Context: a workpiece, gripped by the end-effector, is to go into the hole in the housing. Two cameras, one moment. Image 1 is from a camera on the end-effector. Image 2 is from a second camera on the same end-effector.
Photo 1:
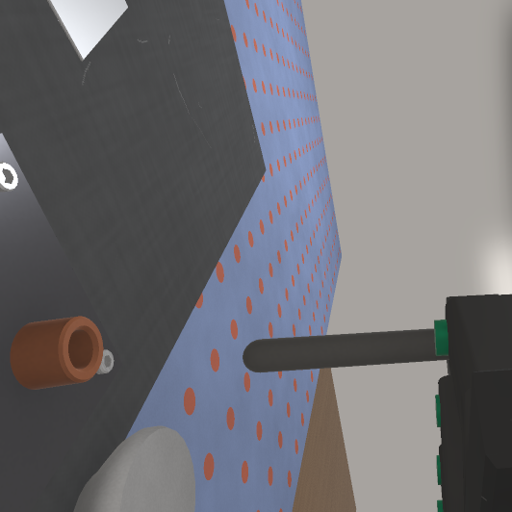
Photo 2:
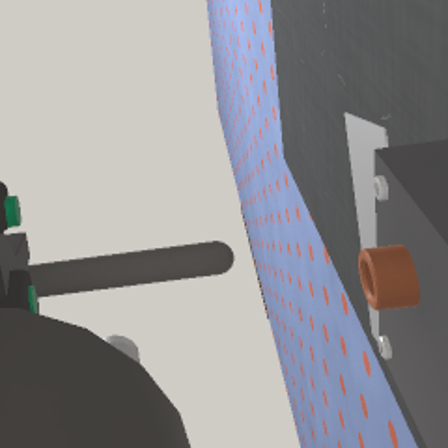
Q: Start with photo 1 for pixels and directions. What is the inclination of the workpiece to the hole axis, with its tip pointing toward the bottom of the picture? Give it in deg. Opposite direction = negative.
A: -5

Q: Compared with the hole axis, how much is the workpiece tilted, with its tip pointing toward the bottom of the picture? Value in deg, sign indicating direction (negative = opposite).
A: -5

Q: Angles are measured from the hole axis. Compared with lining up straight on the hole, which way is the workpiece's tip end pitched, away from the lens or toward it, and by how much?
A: Away from the lens, 2°

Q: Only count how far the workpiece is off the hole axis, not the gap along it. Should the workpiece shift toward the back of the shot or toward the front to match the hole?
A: Toward the front

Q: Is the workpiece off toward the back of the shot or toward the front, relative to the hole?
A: Toward the back

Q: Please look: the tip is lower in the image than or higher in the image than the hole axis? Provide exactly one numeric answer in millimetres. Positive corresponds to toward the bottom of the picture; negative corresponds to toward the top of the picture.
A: +5.4

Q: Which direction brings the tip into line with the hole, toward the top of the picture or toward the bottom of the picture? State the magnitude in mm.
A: 5.4 mm up

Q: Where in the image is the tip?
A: [243, 356]

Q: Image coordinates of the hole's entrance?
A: [84, 348]

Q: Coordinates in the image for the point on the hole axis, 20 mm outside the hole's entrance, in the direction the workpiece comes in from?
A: [212, 330]

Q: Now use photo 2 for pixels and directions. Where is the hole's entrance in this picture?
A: [367, 279]

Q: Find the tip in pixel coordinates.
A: [233, 255]

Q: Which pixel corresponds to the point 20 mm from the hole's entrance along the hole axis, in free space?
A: [255, 291]

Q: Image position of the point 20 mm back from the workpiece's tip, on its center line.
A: [125, 269]

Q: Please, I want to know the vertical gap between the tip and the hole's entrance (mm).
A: 23.0

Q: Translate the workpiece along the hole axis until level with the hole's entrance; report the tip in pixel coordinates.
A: [363, 240]

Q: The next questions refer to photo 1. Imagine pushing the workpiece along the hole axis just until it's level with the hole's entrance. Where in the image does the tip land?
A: [106, 377]

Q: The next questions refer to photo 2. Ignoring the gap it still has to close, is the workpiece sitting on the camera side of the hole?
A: Yes

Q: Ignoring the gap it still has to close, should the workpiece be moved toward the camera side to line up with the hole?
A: No

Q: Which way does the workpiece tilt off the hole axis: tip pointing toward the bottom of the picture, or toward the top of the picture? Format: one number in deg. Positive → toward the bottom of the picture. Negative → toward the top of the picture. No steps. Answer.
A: -1
